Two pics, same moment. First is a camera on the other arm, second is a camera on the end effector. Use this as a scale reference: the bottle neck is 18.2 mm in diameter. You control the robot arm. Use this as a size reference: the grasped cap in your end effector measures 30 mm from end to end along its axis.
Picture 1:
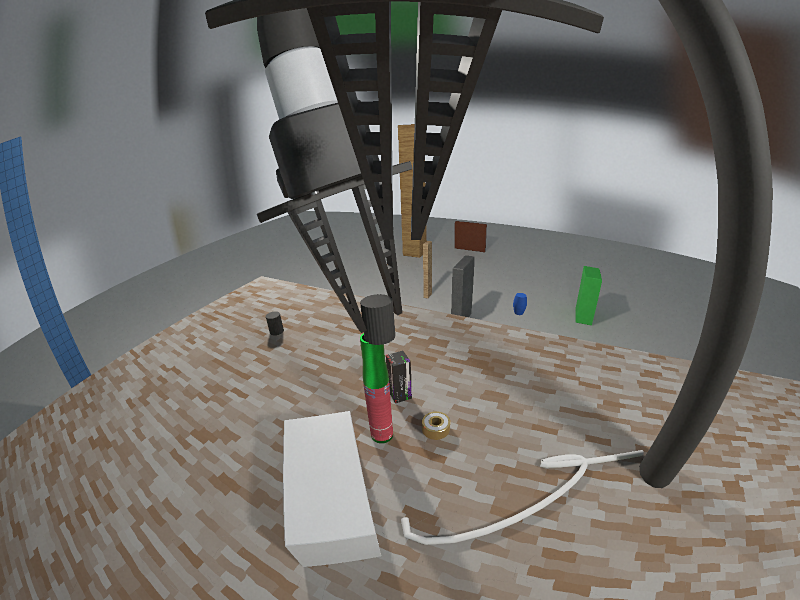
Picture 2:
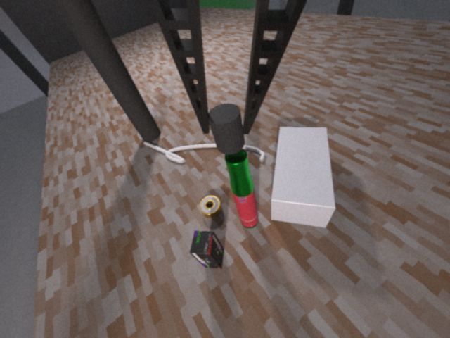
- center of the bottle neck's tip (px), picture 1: [371, 336]
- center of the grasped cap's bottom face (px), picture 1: [380, 336]
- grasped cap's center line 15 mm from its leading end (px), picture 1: [378, 318]
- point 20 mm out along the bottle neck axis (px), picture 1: [369, 314]
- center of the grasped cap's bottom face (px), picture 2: [230, 143]
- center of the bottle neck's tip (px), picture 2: [235, 155]
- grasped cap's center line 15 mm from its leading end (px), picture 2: [227, 129]
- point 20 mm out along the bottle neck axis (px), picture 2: [231, 136]
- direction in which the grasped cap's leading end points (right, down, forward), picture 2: [0.19, 0.60, 0.77]
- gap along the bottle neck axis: 0.0044 m
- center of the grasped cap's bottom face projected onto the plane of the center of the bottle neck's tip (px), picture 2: [231, 147]
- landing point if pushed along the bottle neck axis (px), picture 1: [380, 341]
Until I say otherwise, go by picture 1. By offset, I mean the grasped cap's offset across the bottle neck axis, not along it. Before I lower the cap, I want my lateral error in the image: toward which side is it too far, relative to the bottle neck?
The right.
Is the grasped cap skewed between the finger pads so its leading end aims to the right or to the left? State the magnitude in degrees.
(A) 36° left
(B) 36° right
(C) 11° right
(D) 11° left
D
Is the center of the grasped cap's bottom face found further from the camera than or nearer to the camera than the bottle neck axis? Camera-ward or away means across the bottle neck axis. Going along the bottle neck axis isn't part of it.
nearer
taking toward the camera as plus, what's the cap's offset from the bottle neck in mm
+7.8 mm
